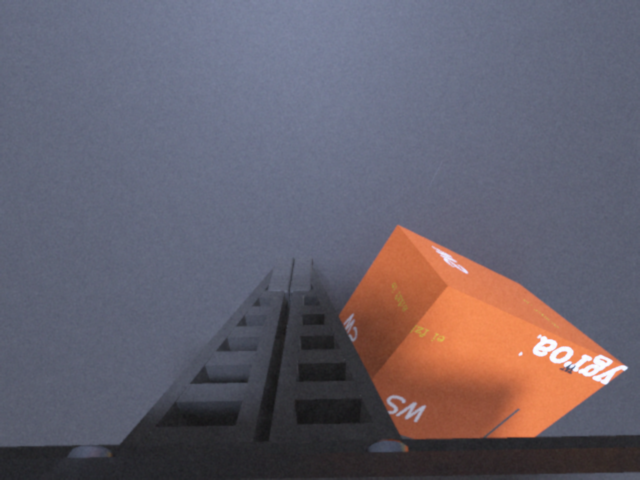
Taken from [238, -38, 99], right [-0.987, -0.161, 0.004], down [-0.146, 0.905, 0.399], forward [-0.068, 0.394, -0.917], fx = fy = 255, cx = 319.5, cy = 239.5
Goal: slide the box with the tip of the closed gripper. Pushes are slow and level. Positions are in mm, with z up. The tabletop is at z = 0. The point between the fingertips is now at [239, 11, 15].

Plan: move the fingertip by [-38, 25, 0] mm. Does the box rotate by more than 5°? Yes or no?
Yes
